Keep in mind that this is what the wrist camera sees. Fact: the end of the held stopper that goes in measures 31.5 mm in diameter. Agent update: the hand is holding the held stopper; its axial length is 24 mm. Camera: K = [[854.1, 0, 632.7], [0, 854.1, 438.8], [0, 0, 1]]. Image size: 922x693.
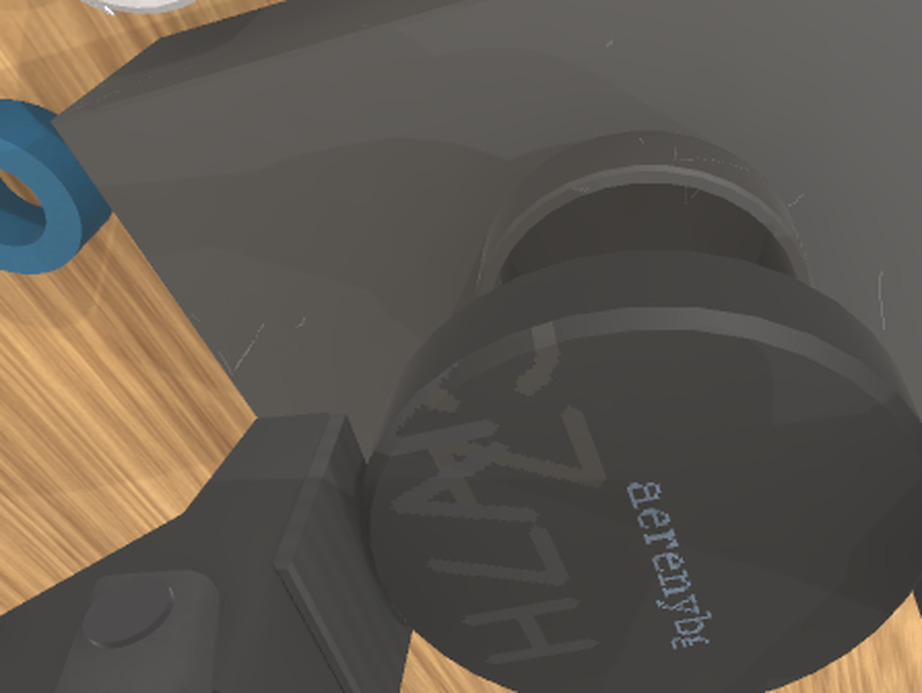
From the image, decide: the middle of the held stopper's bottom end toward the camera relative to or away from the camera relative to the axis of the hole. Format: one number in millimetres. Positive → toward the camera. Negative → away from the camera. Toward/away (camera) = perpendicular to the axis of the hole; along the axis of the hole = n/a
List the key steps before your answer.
Leading end at x=642, y=374, hole at x=646, y=332
Gap along the axis ≈ 6.0 mm
Pushed straight in, it lands at x=640, y=339
Its miss has a component of 6.7 px away from the camera
Scale that way ≈ 8.18 px/mm
Offset = 6.7 / 8.18 = 0.8 mm
So: -0.8
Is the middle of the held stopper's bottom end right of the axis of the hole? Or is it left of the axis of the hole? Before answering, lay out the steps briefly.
Leading end at x=642, y=374, hole at x=646, y=332
Gap along the axis ≈ 6.0 mm
Pushed straight in, it lands at x=640, y=339
Its miss has a component of 6.7 px left
Scale that way ≈ 9.76 px/mm
Offset = 6.7 / 9.76 = 0.7 mm
So: left
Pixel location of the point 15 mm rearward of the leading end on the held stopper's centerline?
x=648, y=480
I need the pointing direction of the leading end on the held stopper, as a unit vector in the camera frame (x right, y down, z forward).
[-0.02, -0.65, 0.76]
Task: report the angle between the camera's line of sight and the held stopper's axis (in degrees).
37
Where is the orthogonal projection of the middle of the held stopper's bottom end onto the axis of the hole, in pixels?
x=649, y=366
